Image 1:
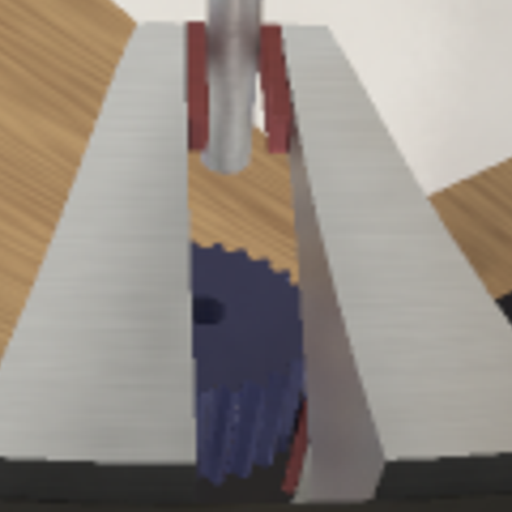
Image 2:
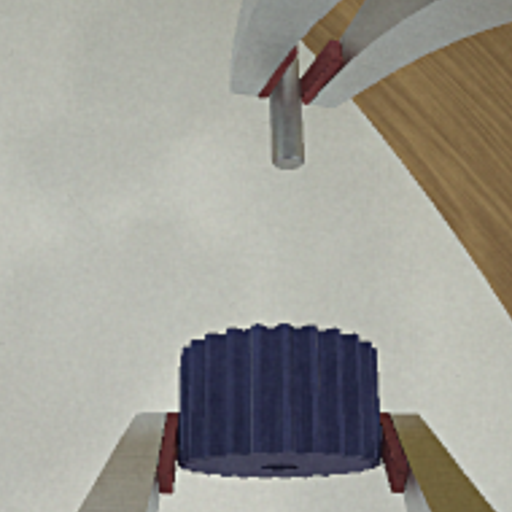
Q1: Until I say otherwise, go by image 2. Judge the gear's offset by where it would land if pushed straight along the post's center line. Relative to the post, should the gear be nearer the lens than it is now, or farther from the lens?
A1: Nearer
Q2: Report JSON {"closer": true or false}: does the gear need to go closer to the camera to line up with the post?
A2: {"closer": true}
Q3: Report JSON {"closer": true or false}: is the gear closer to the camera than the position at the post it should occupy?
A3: {"closer": false}
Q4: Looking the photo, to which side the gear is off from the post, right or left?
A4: Left
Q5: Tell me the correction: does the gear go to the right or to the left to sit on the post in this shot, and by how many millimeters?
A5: To the right, 2.7 millimeters
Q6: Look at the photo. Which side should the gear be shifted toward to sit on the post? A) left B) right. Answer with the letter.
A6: B
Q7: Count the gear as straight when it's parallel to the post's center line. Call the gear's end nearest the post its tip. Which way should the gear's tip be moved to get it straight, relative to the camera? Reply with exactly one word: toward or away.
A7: toward
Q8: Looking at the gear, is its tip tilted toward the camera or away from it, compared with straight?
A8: away
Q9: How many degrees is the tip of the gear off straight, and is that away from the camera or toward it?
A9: 10°, away from the camera
